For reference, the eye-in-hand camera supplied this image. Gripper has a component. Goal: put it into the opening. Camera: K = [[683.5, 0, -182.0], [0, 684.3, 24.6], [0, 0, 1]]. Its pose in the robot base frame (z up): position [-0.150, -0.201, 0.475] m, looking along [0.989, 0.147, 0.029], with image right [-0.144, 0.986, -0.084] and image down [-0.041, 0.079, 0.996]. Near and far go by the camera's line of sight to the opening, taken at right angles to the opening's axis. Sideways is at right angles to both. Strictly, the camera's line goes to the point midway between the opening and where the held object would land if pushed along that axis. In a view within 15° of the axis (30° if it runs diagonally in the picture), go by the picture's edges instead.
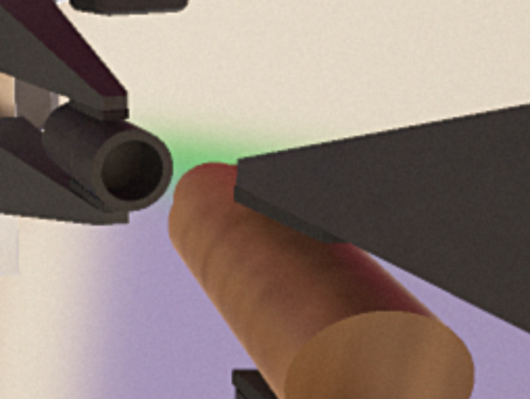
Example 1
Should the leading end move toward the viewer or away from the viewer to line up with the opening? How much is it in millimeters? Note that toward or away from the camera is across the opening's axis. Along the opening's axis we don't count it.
away, 7 mm

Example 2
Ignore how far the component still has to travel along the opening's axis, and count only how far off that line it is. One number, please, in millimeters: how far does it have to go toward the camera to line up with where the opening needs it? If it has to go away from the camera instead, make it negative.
-7 mm

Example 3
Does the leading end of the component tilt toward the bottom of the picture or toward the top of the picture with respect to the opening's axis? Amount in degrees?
up, 12 degrees

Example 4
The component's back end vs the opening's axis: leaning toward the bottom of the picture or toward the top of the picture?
down

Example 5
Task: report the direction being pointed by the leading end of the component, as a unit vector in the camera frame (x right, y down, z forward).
[0.10, -0.27, 0.96]

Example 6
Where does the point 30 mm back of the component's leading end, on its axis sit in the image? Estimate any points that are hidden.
[345, 347]

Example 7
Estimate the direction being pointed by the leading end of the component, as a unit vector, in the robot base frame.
[0.94, 0.22, -0.25]

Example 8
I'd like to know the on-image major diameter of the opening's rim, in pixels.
64 px

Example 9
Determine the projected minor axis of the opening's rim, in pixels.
59 px

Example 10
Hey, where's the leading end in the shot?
[210, 193]

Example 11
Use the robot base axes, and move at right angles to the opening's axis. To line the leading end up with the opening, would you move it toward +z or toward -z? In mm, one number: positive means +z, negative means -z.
6

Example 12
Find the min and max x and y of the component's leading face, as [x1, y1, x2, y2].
[173, 162, 248, 224]

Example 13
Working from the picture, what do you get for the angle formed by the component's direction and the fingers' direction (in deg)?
16 degrees

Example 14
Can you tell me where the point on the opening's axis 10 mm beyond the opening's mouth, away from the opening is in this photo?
[162, 191]

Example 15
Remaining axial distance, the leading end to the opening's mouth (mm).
28 mm

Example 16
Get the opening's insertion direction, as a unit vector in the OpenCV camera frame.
[-0.06, -0.12, 0.99]

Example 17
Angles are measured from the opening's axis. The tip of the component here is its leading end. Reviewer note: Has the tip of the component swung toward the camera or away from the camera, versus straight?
The tip has swung 3° away from the camera.

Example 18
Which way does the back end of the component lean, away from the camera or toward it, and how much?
Toward the camera, 3 degrees.

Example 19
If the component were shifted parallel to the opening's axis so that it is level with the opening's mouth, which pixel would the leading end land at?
[113, 136]

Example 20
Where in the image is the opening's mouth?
[132, 171]
